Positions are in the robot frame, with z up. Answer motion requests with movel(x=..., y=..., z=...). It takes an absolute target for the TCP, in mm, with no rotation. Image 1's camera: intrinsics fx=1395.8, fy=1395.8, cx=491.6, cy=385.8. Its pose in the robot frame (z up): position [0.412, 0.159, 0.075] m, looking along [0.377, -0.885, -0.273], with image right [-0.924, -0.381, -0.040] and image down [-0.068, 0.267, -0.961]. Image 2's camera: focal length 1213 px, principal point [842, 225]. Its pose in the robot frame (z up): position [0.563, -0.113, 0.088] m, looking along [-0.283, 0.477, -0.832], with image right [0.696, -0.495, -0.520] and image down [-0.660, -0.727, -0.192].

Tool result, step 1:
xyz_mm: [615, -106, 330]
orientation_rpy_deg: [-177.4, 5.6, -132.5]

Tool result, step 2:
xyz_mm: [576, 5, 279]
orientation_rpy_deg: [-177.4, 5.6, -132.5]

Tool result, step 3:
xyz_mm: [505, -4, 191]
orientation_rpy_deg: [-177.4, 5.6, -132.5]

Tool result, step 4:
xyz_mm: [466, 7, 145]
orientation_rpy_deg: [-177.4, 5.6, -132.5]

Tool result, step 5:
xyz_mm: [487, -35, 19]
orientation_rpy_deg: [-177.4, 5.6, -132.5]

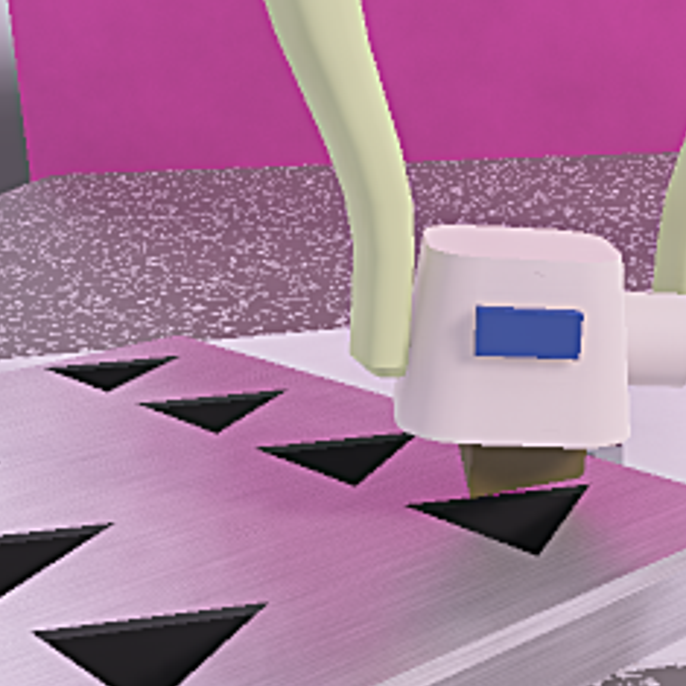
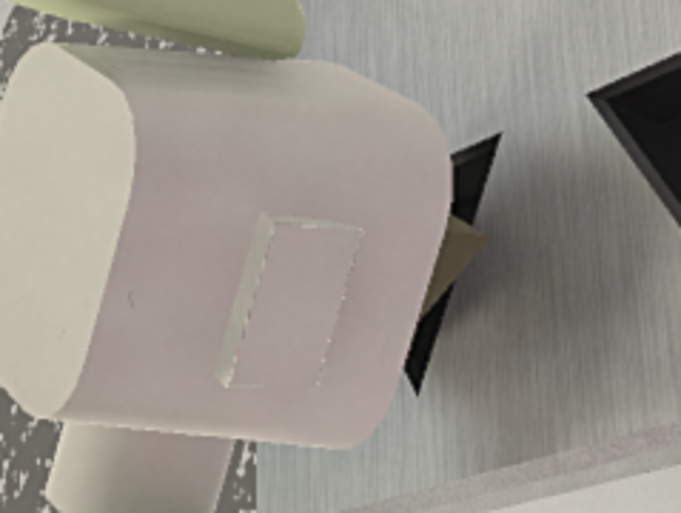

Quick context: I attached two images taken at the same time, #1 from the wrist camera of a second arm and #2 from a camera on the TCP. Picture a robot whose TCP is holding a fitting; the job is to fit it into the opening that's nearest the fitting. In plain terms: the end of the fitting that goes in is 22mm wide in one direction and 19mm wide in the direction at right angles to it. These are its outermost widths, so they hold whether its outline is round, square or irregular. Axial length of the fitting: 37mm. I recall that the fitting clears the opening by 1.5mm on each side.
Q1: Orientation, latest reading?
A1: [-177.4, 5.6, -132.5]
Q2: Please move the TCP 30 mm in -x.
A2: movel(x=457, y=-35, z=19)
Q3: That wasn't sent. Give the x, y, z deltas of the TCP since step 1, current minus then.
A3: [-128, 71, -311]
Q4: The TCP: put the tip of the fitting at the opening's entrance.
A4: movel(x=484, y=-29, z=15)
